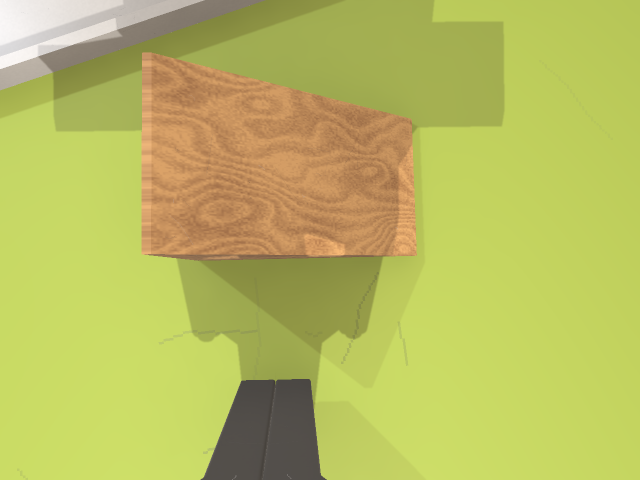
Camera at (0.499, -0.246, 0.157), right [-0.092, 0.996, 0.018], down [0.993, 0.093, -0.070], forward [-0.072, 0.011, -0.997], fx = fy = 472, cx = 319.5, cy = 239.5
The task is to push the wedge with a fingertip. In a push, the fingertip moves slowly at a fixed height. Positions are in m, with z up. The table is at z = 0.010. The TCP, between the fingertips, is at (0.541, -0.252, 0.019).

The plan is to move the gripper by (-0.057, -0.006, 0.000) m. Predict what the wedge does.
It slides along with almost no turn.
